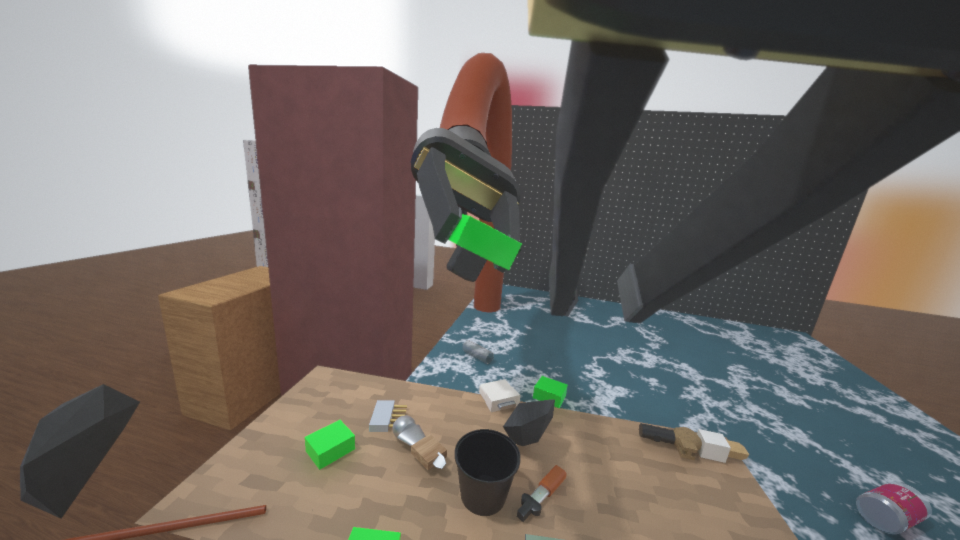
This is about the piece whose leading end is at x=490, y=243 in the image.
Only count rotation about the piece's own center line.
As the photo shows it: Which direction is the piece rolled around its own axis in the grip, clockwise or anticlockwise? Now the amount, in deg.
0°
